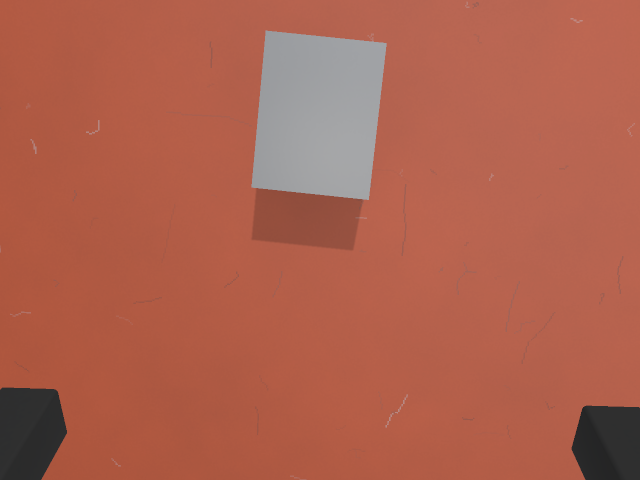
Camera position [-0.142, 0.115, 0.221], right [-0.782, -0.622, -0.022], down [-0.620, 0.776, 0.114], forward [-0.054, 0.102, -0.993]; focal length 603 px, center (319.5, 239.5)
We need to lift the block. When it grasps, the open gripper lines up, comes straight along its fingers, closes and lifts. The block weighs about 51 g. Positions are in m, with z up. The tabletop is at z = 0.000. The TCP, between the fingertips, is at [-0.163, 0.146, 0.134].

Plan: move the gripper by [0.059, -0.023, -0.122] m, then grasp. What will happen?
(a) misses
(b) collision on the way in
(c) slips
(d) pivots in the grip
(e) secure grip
b
